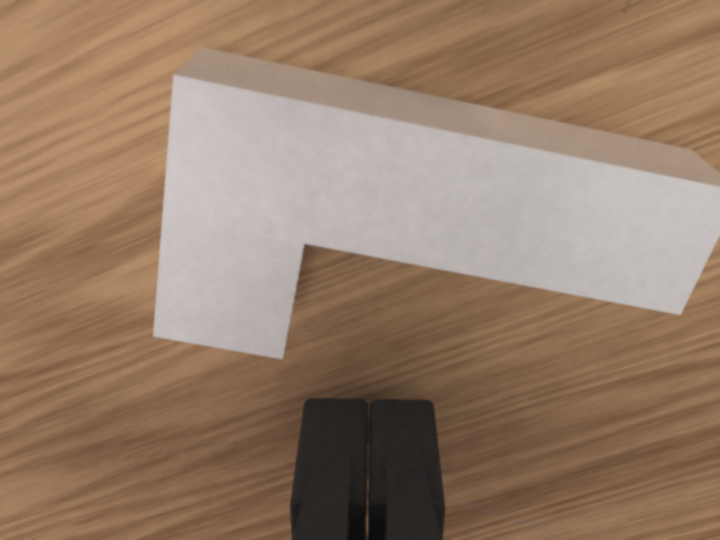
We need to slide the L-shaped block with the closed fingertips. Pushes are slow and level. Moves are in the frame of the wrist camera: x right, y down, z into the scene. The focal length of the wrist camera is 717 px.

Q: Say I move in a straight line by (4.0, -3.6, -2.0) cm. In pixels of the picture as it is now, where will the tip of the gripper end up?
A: (649, 215)

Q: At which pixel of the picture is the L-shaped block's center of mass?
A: (395, 199)

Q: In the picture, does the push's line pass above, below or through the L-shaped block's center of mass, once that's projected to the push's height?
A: Below it

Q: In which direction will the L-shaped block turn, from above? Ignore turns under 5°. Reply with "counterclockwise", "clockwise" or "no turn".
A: counterclockwise
